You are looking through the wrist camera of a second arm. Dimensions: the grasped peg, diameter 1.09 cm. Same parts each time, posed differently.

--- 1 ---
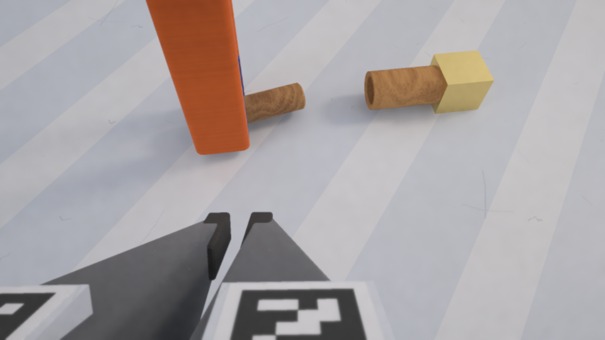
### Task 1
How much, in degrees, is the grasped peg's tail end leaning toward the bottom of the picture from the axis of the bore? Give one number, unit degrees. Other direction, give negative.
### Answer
8
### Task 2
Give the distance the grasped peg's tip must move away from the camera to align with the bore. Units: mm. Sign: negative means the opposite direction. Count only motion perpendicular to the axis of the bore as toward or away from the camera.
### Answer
-1.4
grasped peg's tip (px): [301, 95]
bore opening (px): [369, 90]
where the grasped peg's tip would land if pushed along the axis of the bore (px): [368, 88]
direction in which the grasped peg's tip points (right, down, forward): [0.94, -0.28, 0.19]

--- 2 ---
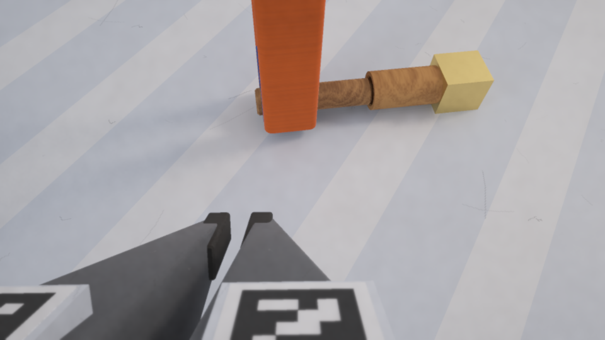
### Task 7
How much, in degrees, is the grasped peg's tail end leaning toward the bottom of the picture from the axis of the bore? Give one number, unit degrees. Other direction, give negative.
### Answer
0
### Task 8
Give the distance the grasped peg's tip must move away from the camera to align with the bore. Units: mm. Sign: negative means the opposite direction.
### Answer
-0.2
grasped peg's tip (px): [368, 91]
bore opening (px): [369, 90]
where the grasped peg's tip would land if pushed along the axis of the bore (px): [369, 91]
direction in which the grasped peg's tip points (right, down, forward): [0.99, -0.11, 0.10]

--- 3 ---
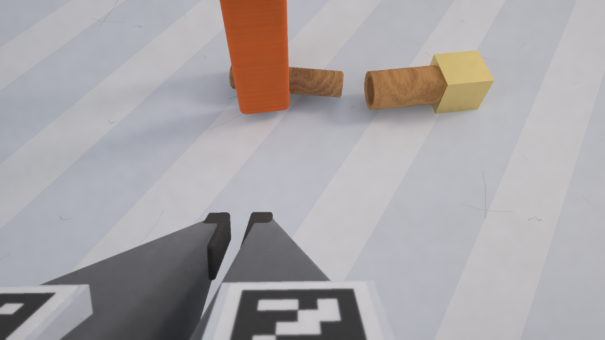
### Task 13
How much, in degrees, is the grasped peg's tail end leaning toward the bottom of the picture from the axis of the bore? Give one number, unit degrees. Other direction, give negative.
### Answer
-10
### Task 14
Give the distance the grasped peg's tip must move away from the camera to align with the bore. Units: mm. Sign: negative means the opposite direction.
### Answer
-3.6
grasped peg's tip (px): [342, 84]
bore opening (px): [369, 90]
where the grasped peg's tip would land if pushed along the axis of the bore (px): [366, 82]
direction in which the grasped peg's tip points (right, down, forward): [1.00, 0.09, -0.03]

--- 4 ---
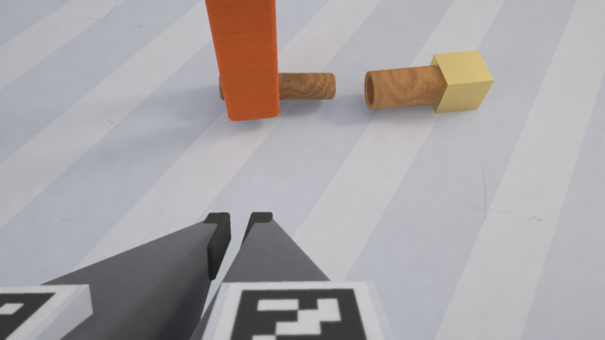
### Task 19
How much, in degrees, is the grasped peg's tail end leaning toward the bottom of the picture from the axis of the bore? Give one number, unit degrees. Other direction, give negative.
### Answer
-5
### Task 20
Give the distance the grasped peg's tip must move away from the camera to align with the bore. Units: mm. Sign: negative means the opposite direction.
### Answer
-3.1
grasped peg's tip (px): [334, 86]
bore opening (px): [369, 90]
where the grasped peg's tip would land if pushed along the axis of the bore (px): [366, 83]
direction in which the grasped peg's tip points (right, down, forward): [1.00, -0.02, 0.09]

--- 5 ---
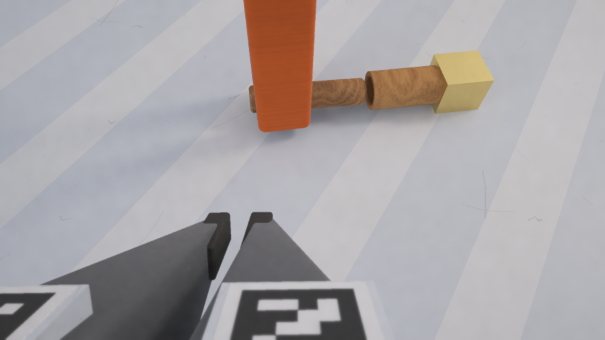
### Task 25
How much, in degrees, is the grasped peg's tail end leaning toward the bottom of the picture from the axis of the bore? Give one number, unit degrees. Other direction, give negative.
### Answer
-1
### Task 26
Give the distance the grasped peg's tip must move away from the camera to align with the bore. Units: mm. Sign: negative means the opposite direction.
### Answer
0.1
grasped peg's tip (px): [363, 91]
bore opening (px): [369, 90]
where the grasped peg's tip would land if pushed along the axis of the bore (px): [369, 90]
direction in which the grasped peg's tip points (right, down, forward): [0.99, -0.09, 0.10]

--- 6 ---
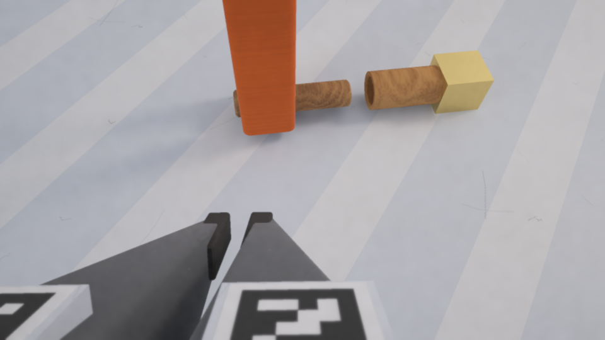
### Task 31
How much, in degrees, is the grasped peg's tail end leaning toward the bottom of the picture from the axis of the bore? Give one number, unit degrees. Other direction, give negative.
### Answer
0
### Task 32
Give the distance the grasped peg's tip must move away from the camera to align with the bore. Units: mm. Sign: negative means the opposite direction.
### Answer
0.0
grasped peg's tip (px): [348, 92]
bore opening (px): [369, 90]
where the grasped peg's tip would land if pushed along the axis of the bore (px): [369, 90]
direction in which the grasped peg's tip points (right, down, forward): [0.99, -0.11, 0.10]

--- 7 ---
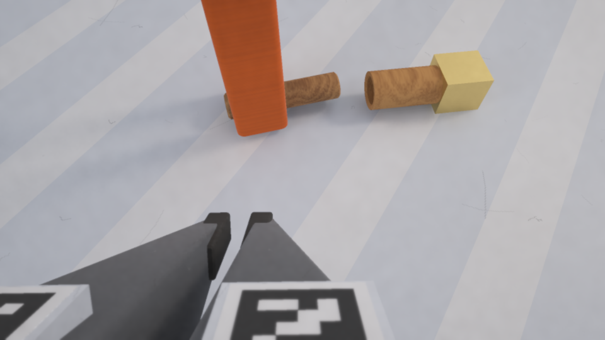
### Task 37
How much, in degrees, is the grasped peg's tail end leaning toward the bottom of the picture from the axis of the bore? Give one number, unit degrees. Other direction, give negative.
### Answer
6
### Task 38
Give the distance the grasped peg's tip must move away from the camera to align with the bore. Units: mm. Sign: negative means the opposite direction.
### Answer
-3.3
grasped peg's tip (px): [337, 84]
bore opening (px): [369, 90]
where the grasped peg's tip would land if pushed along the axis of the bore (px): [366, 81]
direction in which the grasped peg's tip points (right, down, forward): [0.97, -0.21, 0.09]

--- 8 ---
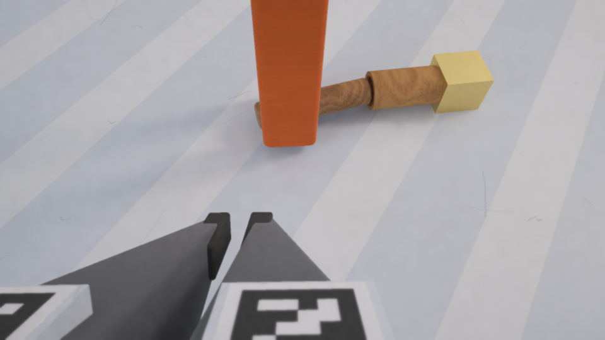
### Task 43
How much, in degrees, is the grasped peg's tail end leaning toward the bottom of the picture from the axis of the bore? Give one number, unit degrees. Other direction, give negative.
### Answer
7
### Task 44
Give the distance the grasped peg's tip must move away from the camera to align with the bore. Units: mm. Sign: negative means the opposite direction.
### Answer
-0.2
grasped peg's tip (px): [367, 90]
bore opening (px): [369, 90]
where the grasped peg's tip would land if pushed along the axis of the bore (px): [369, 90]
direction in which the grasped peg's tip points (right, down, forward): [0.95, -0.25, 0.18]
